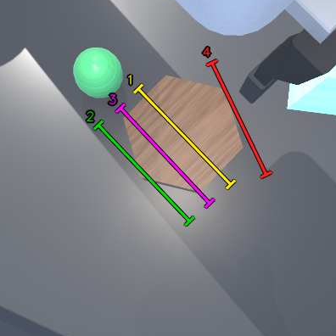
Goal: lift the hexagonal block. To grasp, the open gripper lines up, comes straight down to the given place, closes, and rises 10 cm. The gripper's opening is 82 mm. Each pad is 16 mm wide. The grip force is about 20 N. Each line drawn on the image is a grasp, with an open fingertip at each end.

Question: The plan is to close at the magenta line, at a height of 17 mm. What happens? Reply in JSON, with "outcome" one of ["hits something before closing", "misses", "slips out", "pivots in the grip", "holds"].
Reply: {"outcome": "holds"}
